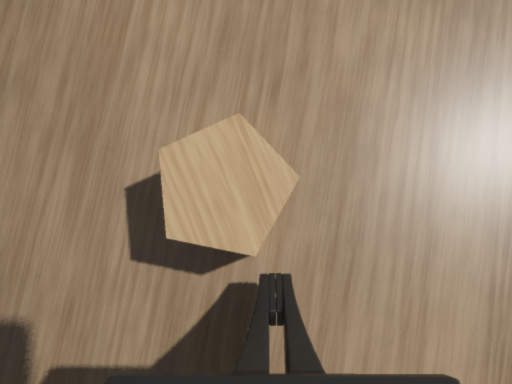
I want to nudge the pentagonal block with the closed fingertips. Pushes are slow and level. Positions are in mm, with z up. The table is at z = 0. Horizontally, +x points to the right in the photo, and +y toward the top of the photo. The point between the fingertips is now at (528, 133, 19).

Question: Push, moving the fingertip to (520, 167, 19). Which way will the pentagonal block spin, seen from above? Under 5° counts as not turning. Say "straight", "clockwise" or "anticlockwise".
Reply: anticlockwise
